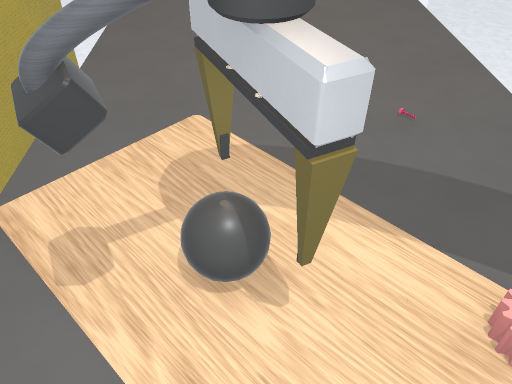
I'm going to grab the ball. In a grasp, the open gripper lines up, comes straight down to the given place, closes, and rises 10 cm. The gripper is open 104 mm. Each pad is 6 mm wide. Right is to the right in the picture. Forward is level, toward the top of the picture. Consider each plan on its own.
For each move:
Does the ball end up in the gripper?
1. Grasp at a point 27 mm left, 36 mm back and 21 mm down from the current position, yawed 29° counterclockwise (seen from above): No.
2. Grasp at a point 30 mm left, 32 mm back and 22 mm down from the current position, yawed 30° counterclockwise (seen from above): No.
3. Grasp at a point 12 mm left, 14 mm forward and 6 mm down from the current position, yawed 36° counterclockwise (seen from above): No.
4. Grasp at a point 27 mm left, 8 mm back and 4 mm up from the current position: No.
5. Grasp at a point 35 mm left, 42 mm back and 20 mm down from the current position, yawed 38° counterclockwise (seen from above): No.
